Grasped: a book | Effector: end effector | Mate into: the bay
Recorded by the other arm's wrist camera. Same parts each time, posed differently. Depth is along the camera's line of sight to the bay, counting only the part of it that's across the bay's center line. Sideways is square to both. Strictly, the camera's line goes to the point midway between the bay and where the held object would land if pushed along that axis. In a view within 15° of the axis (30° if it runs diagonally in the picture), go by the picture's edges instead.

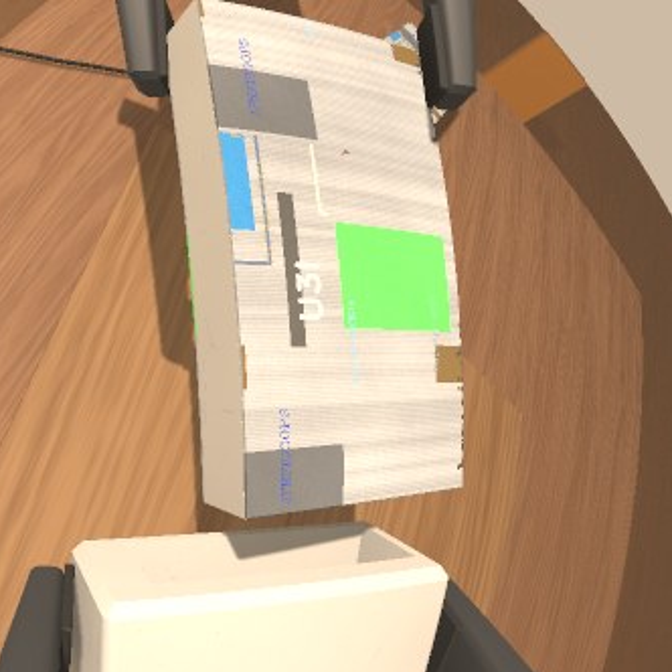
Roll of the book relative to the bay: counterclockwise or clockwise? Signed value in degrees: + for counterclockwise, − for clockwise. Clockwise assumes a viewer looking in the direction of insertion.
3.2

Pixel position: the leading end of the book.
(340, 494)

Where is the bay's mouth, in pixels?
(274, 550)

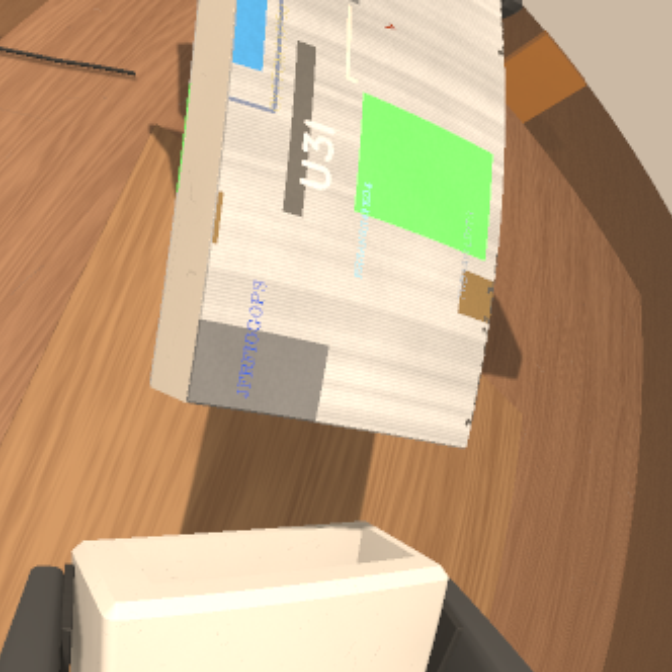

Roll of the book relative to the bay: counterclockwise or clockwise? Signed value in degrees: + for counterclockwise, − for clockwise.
0.0

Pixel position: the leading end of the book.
(317, 417)

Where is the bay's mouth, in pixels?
(274, 550)

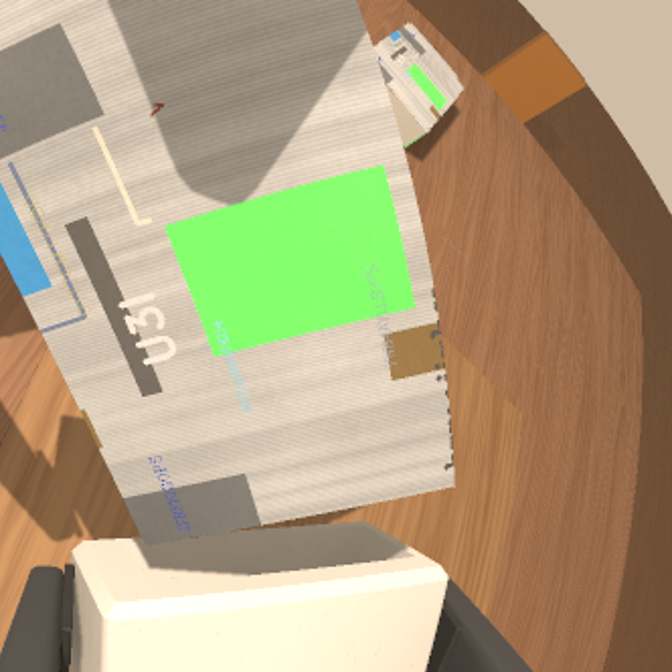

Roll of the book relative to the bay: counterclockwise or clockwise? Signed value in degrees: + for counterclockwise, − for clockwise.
-26.8

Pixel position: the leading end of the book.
(294, 484)

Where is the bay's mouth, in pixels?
(274, 550)

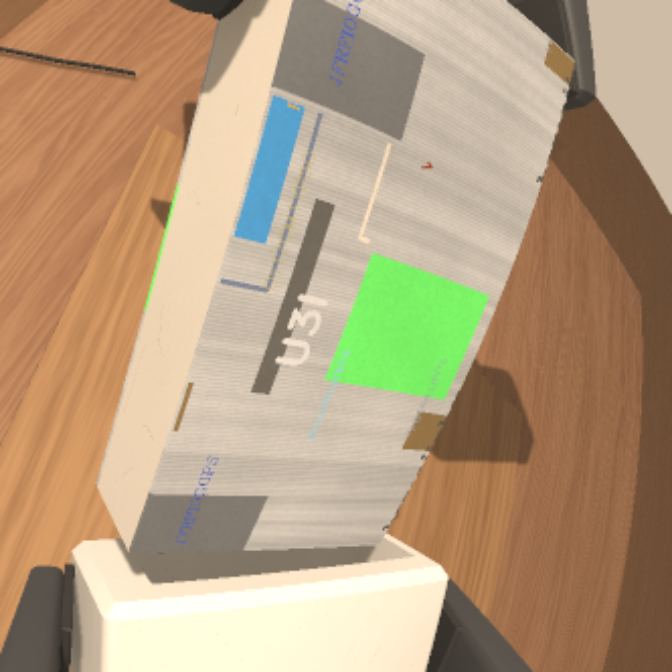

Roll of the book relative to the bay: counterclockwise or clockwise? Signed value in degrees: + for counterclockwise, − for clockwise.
7.2

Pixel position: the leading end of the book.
(248, 517)

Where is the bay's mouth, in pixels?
(274, 550)

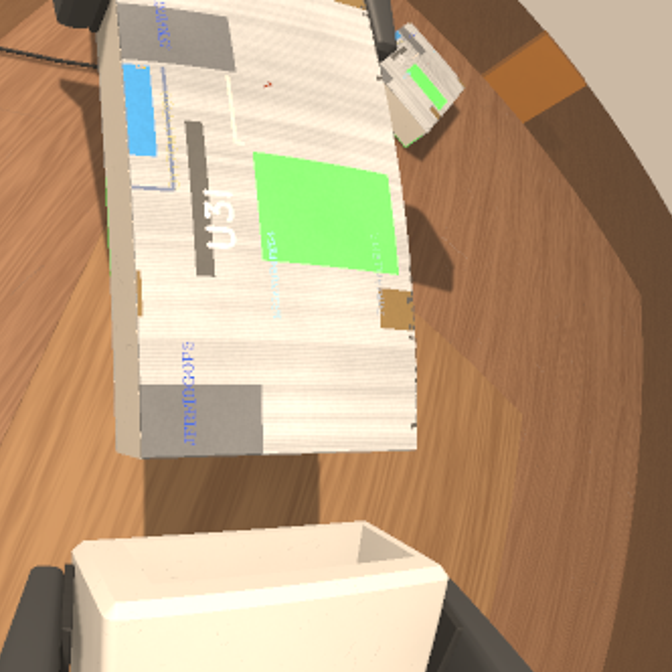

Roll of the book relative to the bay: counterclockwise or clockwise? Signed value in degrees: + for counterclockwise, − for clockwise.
-0.9

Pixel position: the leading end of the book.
(271, 450)

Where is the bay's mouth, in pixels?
(274, 550)

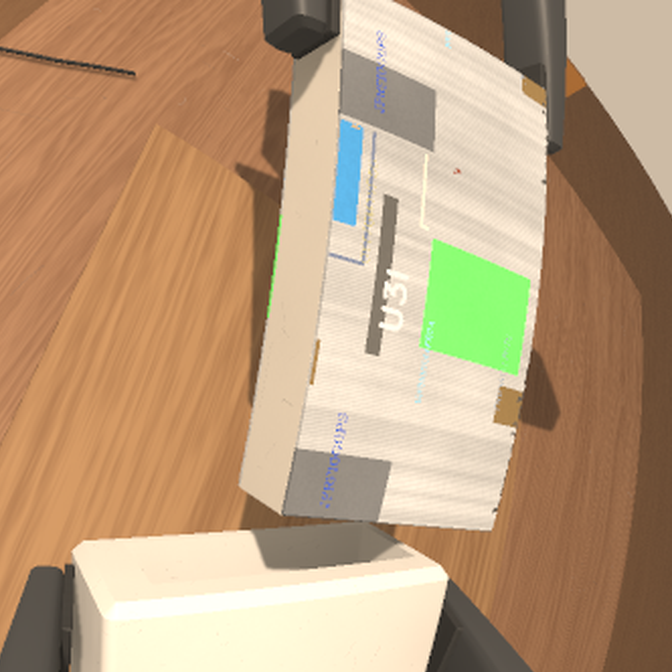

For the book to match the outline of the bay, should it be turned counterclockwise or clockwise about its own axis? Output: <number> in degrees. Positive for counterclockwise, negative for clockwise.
-0.4

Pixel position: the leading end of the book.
(374, 510)

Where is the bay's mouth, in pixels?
(274, 550)

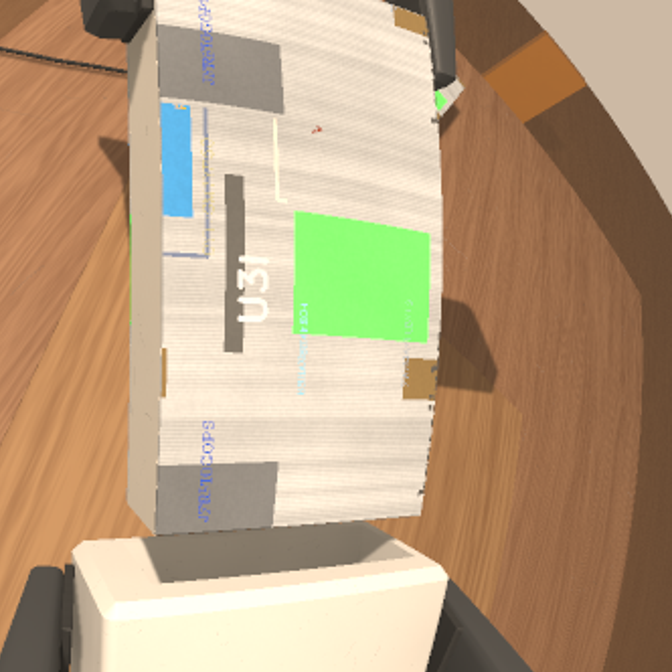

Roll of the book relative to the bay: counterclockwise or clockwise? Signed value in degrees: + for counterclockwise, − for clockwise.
0.0

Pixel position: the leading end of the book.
(279, 509)

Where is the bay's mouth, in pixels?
(274, 550)

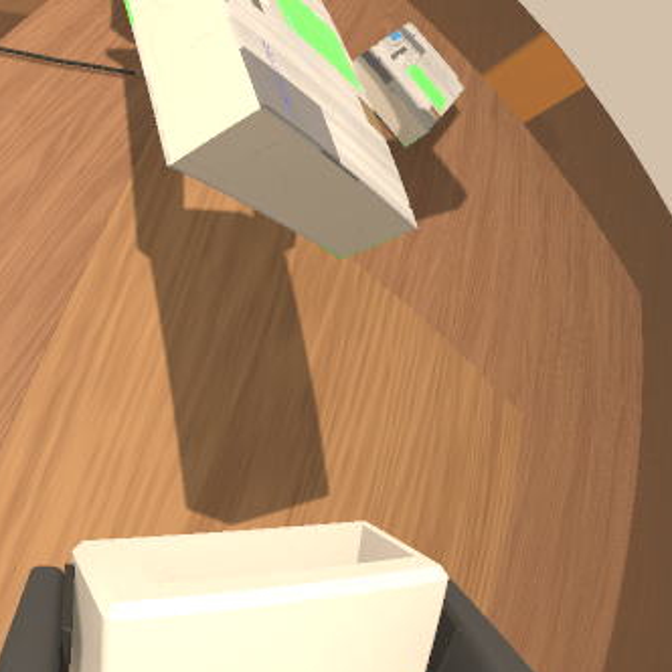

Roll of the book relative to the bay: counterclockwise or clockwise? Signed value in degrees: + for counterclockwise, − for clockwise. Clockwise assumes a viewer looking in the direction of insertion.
29.9

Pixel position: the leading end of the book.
(313, 198)

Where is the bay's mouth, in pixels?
(274, 550)
